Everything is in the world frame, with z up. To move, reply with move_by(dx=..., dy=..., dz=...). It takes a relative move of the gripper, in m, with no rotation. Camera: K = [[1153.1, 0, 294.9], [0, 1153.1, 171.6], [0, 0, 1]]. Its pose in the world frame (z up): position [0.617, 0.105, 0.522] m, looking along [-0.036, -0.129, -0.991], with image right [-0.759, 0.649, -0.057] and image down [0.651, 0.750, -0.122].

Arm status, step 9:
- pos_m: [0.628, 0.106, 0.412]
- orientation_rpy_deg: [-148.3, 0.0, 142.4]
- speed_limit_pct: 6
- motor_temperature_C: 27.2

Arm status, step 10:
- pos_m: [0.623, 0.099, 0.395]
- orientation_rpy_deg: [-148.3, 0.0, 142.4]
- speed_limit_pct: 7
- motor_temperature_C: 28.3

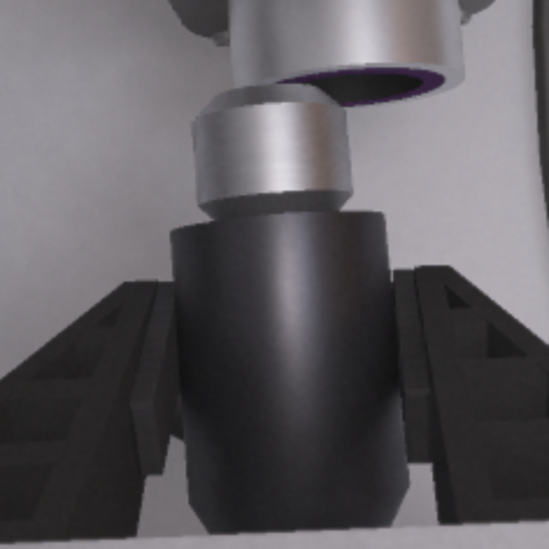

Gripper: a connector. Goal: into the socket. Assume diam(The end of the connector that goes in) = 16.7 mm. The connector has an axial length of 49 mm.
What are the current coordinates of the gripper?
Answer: [0.623, 0.099, 0.395]
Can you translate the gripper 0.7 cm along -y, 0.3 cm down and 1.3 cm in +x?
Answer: move_by(dx=0.013, dy=-0.007, dz=-0.003)
